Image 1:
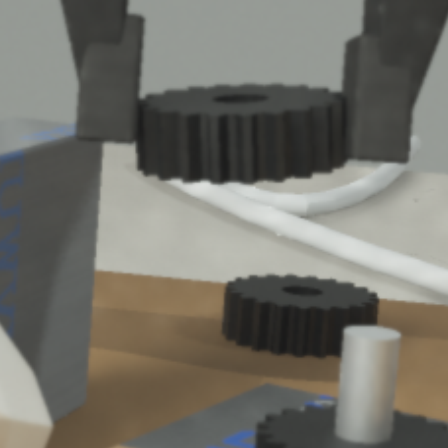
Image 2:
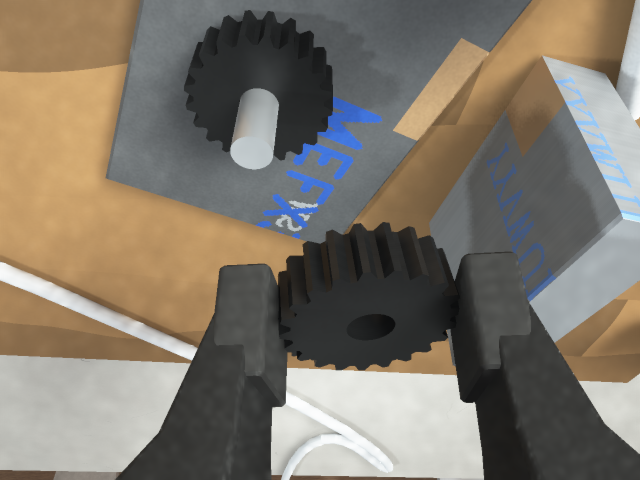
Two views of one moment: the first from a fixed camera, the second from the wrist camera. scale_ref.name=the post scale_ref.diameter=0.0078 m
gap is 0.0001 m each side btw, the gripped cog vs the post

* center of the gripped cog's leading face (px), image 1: (242, 164)
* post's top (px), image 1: (372, 332)
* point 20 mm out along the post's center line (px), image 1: (385, 190)
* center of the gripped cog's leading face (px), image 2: (362, 281)
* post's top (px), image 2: (251, 153)
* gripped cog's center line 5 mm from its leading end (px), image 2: (366, 304)
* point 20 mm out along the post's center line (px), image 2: (238, 237)
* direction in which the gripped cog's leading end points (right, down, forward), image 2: [-0.09, -0.75, 0.66]
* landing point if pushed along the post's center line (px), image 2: (358, 198)
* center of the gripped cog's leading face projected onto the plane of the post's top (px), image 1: (231, 301)

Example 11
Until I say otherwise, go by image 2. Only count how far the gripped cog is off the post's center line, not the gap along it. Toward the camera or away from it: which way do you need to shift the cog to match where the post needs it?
Toward

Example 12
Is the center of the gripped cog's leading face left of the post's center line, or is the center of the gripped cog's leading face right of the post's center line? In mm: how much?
right, 20.8 mm

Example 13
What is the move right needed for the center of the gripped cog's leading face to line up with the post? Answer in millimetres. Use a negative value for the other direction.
-20.8

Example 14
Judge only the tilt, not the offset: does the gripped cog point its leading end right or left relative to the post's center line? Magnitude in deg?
left, 6°

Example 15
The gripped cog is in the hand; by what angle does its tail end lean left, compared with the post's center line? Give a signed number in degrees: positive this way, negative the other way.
-6

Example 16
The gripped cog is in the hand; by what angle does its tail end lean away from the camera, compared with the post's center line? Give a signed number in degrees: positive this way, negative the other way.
-2
